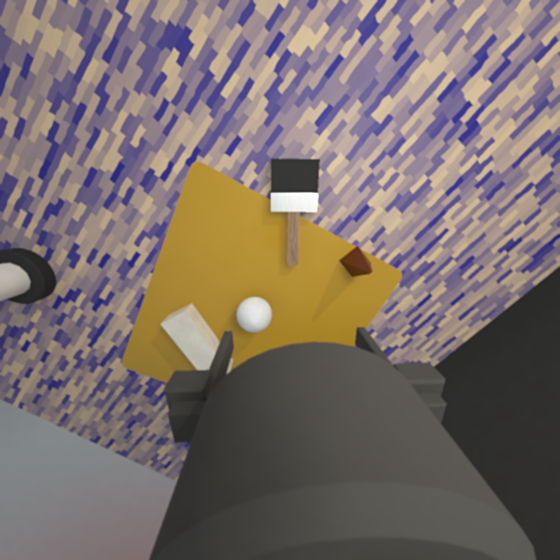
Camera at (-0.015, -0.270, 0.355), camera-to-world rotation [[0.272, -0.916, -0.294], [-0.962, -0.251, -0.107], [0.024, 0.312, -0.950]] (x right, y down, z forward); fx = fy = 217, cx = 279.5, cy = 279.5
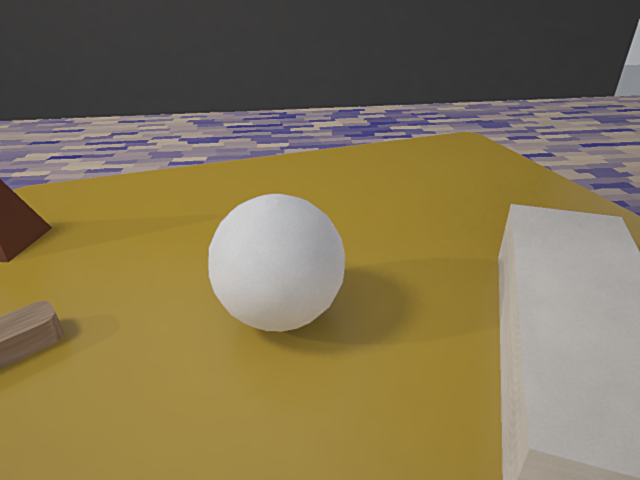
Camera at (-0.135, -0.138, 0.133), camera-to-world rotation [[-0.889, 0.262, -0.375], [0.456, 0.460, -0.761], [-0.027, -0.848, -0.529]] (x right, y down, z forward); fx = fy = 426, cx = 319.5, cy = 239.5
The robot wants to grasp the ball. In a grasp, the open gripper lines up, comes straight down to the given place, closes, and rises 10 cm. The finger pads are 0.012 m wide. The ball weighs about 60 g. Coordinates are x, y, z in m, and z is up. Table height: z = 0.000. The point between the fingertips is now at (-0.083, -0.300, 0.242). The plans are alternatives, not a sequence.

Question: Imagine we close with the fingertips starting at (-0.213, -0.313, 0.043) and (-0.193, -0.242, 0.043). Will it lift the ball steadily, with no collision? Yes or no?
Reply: No

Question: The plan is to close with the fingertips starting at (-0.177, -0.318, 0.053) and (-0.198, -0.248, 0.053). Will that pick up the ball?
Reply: No

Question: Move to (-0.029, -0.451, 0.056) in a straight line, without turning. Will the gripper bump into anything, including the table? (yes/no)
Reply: no

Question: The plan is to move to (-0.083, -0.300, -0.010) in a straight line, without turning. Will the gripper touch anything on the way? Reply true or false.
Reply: true
